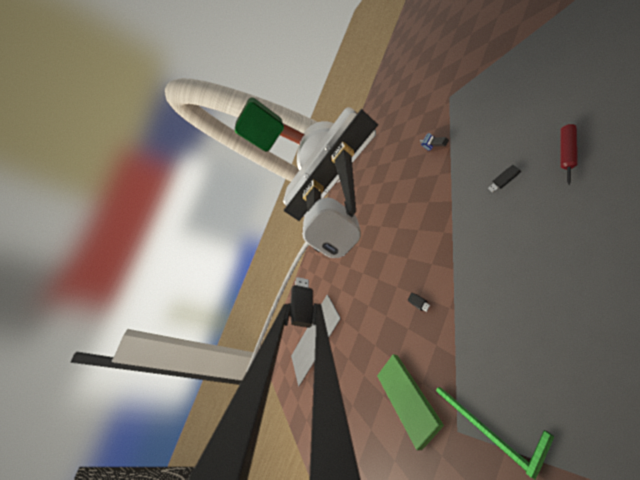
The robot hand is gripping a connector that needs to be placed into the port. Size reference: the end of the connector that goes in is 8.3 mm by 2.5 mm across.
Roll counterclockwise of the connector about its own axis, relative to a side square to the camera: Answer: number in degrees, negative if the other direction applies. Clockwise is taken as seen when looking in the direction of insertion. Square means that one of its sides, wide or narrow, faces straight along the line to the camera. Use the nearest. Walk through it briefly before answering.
Across its tip, its midline runs from [296, 277] to [308, 280]
Square to the camera, that would run from [295, 279] to [309, 279]
So it's rolled about 20° clockwise
=> -20

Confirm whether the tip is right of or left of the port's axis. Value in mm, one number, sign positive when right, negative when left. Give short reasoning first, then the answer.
Tip at [302, 279], port at [330, 248]
Gap along the axis ≈ 1.6 mm
Pushed straight in, it lands at [302, 277]
Its miss has a component of 27.8 px left
Scale that way ≈ 1.68 px/mm
Offset = 27.8 / 1.68 = 16.5 mm
=> -16.5

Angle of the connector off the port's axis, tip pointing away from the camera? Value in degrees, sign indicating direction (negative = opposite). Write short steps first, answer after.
Tip at [302, 279]
20 mm back along its center line: [302, 308]
If it were straight, that would be at [300, 303]
The difference has a component of 6.2 px away from the camera
At about 1.32 px/mm, that's 6.2 / 1.32 = 4.7 mm
Its tail end leans asin(4.7 / 20) = 14° that way, so its tip points toward the camera
=> -14

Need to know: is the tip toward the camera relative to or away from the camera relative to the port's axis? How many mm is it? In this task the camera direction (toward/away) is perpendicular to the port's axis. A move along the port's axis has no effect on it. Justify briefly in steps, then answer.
Tip at [302, 279], port at [330, 248]
Gap along the axis ≈ 1.6 mm
Pushed straight in, it lands at [302, 277]
Its miss has a component of 28.9 px away from the camera
Scale that way ≈ 1.36 px/mm
Offset = 28.9 / 1.36 = 21.2 mm
=> Away, 21.2 mm

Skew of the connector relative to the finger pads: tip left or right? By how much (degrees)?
Left, 2°

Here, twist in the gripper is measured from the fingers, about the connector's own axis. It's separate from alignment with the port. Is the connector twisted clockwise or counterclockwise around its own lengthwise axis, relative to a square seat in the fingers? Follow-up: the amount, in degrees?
Clockwise, 24°
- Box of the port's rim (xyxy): [323, 243, 336, 253]
